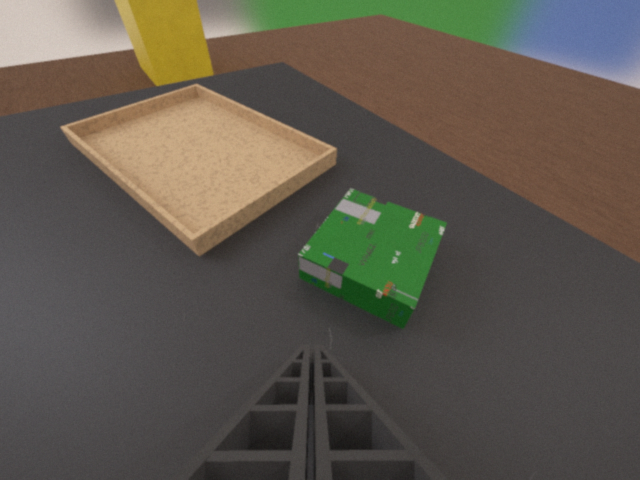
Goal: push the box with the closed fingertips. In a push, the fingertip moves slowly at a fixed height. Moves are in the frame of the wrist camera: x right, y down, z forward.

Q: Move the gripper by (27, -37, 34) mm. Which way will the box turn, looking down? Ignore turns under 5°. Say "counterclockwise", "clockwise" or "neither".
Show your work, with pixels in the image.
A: The push goes from (311, 362) to (358, 276).
In the image, it goes mostly up.
The center of mass is at (373, 250). Projected to the push's height, it's at (372, 254).
The push's line passes through the center of mass.
Pushing up, through the center of mass, slides it with almost no turn.
Answer: neither

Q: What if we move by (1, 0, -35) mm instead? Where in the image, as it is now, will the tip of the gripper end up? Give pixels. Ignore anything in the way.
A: (311, 403)

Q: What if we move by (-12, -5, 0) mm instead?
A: (286, 352)
